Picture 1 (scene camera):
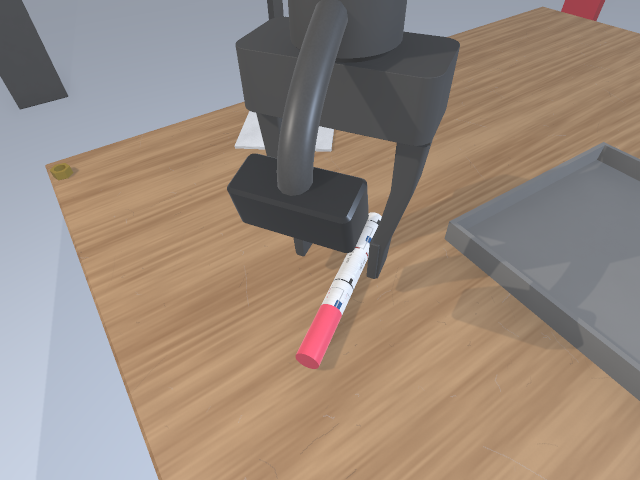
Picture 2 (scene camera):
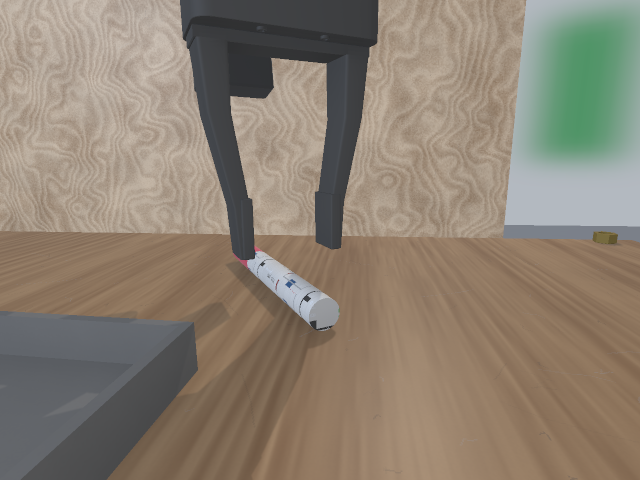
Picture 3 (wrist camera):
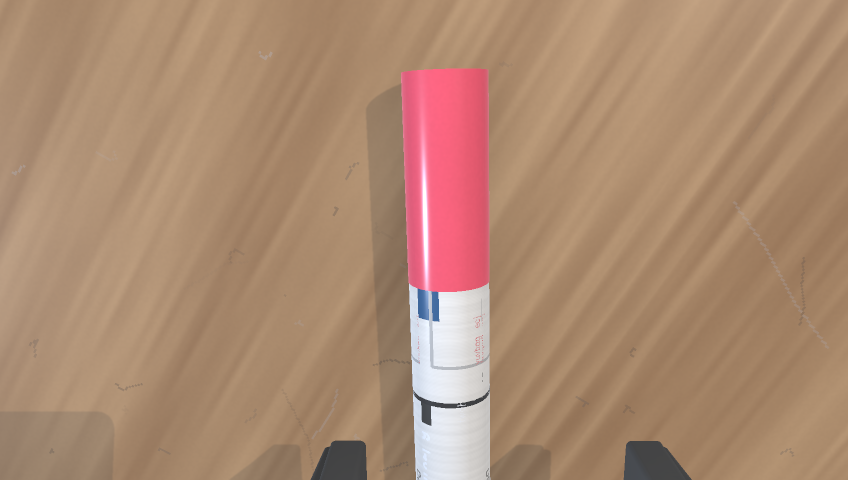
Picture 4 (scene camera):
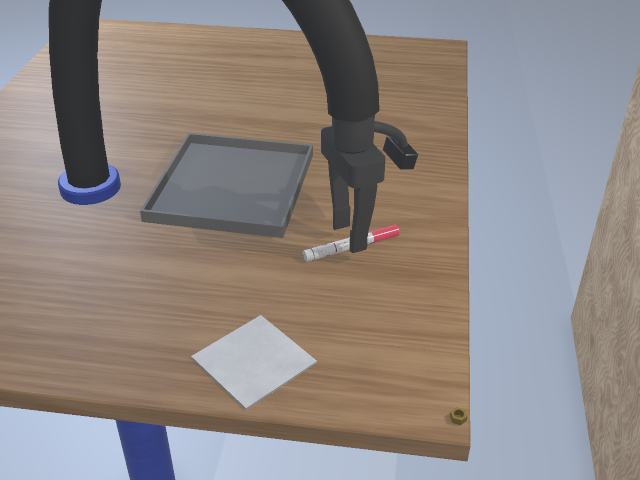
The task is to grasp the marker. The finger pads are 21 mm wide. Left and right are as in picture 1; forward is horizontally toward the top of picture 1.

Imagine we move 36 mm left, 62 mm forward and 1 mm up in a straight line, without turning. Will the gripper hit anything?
No.
